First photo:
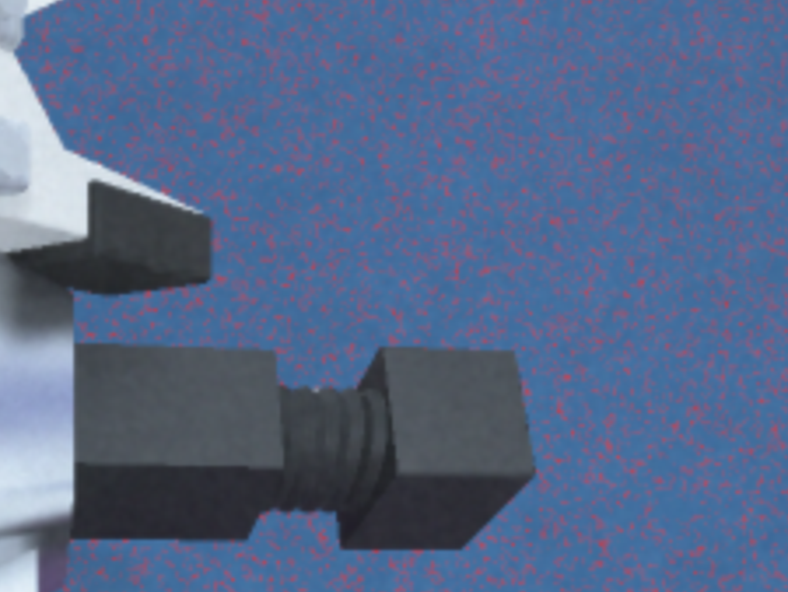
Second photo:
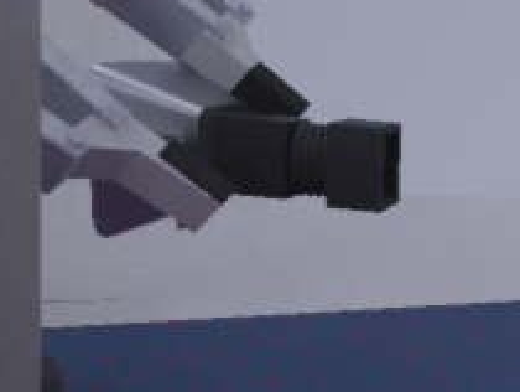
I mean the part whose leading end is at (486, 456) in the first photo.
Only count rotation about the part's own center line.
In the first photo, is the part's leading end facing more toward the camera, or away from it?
away
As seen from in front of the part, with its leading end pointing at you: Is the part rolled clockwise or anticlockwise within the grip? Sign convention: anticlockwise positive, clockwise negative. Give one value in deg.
-23
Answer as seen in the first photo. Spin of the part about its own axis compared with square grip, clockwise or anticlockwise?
anticlockwise
